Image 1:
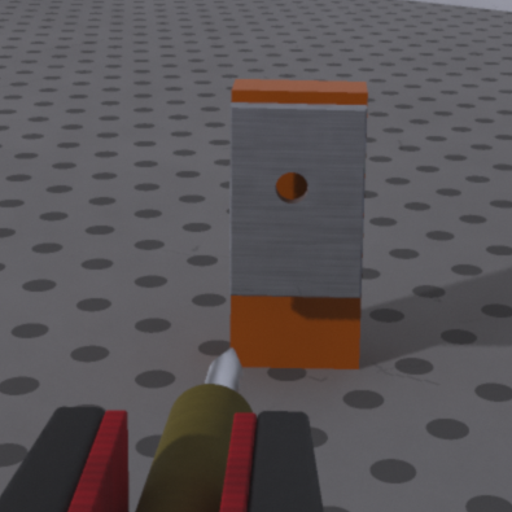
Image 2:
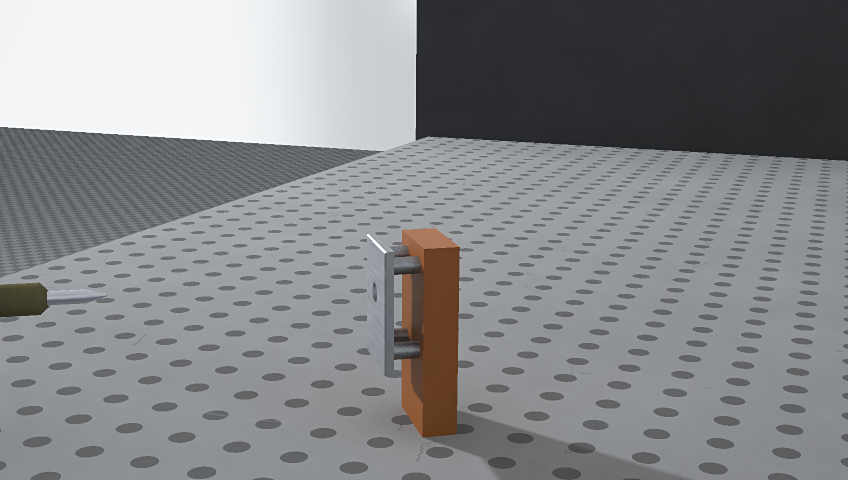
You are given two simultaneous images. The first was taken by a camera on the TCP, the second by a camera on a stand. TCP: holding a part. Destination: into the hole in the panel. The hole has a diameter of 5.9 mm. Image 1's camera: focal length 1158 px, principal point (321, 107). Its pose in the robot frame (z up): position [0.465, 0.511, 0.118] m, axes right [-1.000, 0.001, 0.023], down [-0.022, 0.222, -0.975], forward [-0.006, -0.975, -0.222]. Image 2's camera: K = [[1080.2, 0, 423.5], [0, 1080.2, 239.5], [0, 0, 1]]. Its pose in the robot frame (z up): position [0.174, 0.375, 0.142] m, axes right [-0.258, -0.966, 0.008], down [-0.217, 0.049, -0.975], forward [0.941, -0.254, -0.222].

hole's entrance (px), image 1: (291, 188)
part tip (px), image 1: (231, 350)
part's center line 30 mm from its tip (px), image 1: (194, 488)
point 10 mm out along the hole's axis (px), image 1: (290, 204)
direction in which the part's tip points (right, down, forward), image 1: [0.04, -0.22, 0.97]
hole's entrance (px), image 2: (374, 292)
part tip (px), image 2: (107, 295)
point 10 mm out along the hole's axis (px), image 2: (340, 294)
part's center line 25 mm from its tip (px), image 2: (11, 300)
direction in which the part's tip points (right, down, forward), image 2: [0.98, -0.04, 0.21]
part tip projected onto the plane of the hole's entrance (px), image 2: (370, 279)
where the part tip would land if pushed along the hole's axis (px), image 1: (262, 173)

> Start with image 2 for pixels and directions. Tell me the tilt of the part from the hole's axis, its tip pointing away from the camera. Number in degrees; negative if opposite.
-2

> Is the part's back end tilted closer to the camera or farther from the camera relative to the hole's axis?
farther

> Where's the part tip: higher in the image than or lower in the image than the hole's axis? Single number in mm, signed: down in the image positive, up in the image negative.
-3.9

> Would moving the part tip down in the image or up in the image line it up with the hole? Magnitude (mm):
down, 3.9 mm

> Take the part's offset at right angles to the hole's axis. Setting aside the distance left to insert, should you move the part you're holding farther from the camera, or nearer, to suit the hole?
Nearer
